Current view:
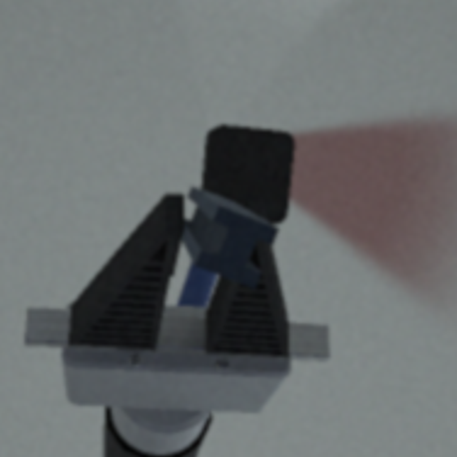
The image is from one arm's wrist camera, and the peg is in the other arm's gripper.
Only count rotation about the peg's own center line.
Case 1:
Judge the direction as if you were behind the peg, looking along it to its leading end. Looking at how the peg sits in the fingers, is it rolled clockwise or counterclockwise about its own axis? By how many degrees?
16 degrees counterclockwise
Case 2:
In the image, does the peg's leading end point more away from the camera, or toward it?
Toward
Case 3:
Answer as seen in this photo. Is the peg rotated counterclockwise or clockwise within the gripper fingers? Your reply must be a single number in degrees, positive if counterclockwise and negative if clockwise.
-16
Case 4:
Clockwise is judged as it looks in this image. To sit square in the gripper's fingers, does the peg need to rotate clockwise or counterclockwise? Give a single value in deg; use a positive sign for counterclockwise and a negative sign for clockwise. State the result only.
+16
